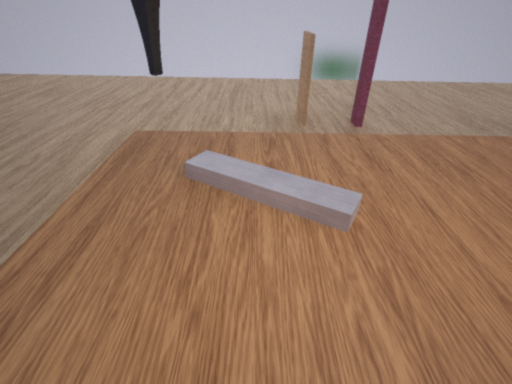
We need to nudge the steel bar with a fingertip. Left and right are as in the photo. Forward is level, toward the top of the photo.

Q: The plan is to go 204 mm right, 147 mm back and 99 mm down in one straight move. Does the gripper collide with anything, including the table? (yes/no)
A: yes
